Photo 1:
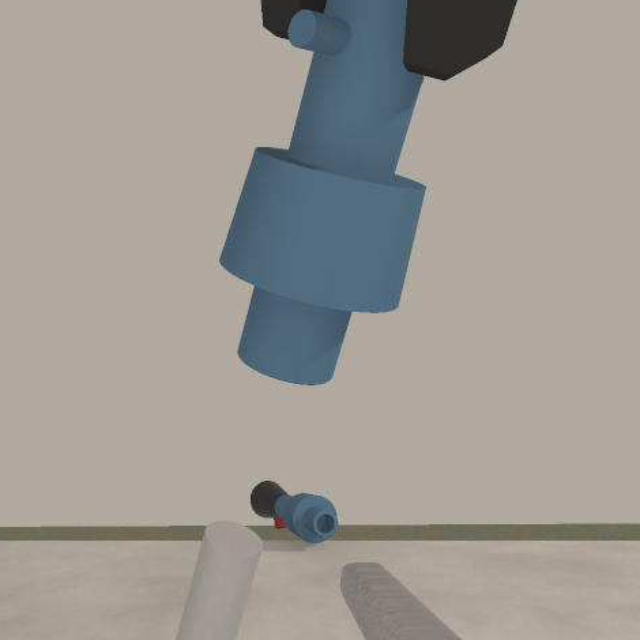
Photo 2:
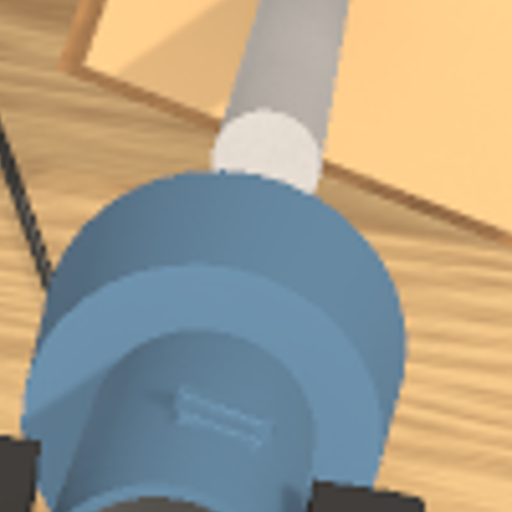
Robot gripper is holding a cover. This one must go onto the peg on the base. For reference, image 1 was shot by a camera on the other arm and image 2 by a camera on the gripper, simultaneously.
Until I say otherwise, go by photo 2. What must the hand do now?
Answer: It's lined up and straight, so push it straight on.
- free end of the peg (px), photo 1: (234, 538)
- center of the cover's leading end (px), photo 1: (284, 364)
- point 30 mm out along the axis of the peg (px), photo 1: (283, 364)
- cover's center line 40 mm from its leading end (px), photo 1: (362, 84)
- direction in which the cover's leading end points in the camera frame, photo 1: [-0.20, 0.93, 0.31]
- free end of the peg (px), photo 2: (266, 163)
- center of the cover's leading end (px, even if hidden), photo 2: (241, 281)
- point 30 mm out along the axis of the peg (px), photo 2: (238, 280)
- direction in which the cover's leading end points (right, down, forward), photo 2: [-0.08, -0.42, 0.91]
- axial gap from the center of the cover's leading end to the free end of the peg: 30.0 mm
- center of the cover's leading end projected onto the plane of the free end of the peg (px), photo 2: (269, 163)
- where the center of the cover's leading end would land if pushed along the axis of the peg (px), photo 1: (234, 538)
